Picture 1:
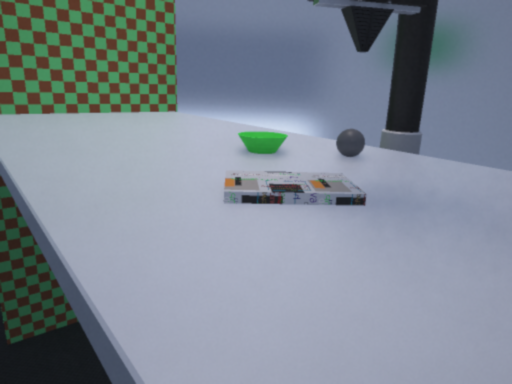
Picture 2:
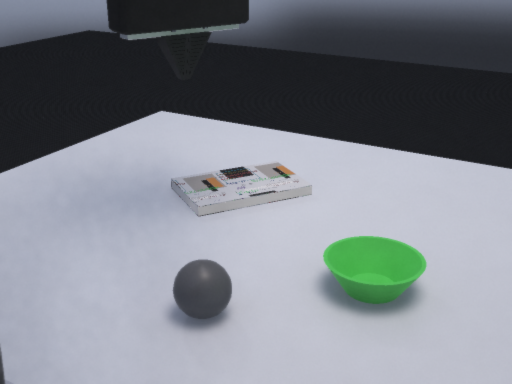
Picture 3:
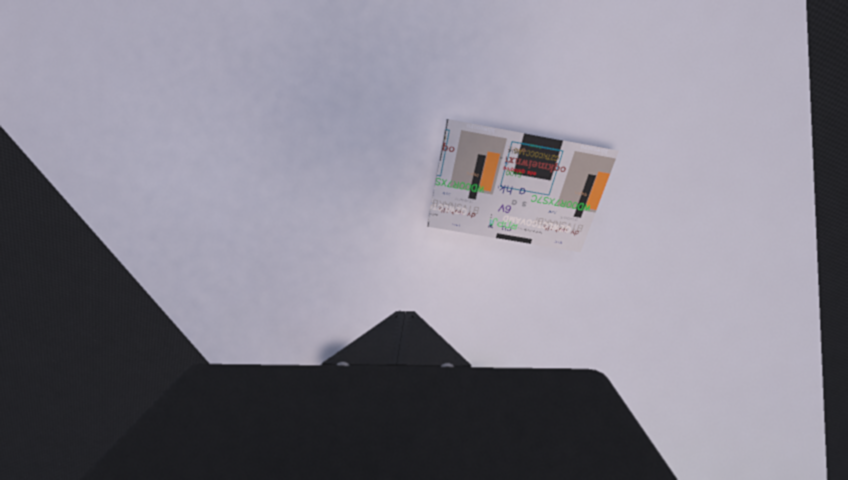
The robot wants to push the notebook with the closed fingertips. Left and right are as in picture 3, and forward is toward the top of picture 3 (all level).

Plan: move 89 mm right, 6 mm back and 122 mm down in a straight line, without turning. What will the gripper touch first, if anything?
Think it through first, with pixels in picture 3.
Path of the gripper's tip: (405, 318) to (520, 239)
Height above the table: 152 mm to 30 mm
Nothing is in the way.
Answer: Nothing
